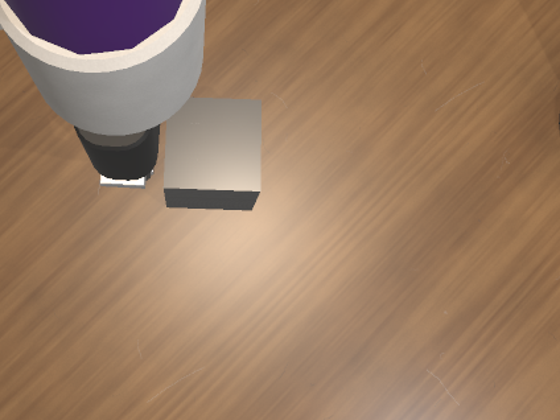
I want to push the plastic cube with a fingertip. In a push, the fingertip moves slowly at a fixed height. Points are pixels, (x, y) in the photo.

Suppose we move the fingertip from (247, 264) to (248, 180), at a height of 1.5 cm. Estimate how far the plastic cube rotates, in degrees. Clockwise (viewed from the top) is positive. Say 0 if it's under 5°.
-37

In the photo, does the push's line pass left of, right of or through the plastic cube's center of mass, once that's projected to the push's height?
Right of it

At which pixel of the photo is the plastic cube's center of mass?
(211, 156)

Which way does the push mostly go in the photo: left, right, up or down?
up
